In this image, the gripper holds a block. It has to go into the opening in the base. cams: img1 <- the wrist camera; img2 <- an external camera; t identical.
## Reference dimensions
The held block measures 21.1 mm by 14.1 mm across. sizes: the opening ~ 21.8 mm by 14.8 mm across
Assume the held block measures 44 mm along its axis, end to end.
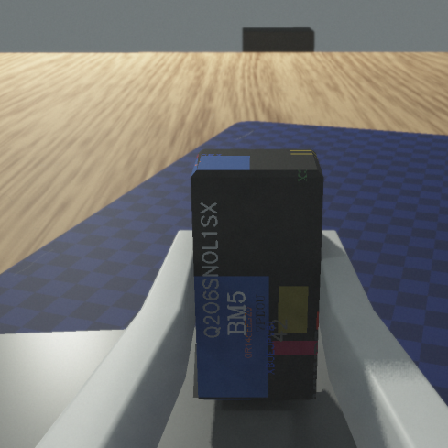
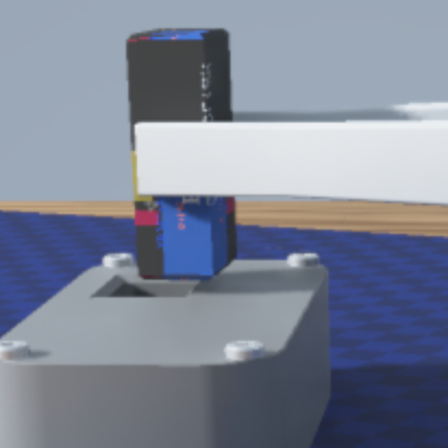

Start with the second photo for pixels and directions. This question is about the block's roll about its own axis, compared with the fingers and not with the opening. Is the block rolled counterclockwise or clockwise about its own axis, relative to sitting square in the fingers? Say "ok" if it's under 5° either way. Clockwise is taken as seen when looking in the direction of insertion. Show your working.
Across its tip, its midline runs from (157, 271) to (220, 271)
Square in the fingers, that would run from (157, 271) to (220, 271)
So it's rolled about 0°
Final answer: ok

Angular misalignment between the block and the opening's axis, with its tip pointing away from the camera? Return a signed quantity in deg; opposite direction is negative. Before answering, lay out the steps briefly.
If it were straight, the block would be seen about 80° from end-on
It's seen about 80° from end-on
Its upper end leans 80 - 80 = 0°
Final answer: 0

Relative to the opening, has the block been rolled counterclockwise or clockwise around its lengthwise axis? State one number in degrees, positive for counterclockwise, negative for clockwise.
-4

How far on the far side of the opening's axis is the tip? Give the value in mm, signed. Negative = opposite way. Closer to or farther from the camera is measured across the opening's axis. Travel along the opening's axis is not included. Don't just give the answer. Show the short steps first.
The second photo: tip at (189, 271), opening at (149, 285)
The first photo: tip at (257, 378), opening at (255, 366)
Let g be the gap along the axis, d the offset away from the second photo's camera, and s the offset to the right in the second photo
s ≈ 7.5 mm
In the second photo it looks 2.3 mm out along the axis: 0.98 g + 0.17 d = 2.3
In the first photo it looks 0.3 mm across the axis (right is positive): 0.97 d + 0.25 s = 0.3
Solving: g = 2.6 mm, d = -1.6 mm
Final answer: -1.6
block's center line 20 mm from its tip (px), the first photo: (257, 284)
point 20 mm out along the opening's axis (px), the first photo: (255, 277)
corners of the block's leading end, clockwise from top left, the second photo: (144, 280), (170, 262), (231, 263), (209, 280)
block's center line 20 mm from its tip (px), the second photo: (184, 163)
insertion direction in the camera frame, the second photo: [0.02, 0.95, 0.30]
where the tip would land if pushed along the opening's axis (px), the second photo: (189, 285)
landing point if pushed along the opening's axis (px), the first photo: (257, 390)
